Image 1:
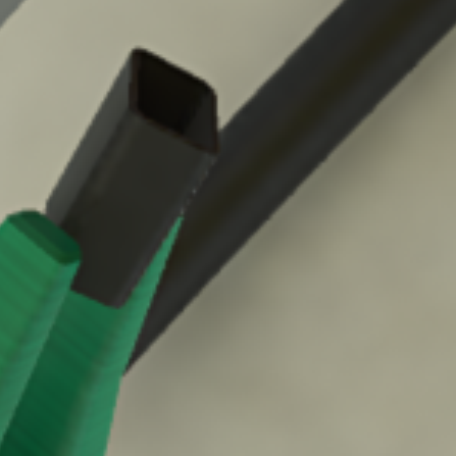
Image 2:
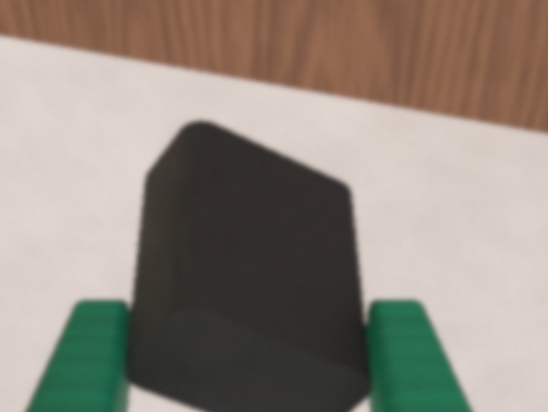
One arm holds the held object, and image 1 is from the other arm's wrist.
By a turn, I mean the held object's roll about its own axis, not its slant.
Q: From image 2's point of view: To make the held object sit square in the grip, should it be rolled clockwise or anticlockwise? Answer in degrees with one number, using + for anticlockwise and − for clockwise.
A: 31
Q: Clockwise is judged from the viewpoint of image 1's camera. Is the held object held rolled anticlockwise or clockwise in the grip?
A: anticlockwise
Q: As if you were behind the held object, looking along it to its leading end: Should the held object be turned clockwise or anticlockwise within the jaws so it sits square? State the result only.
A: anticlockwise
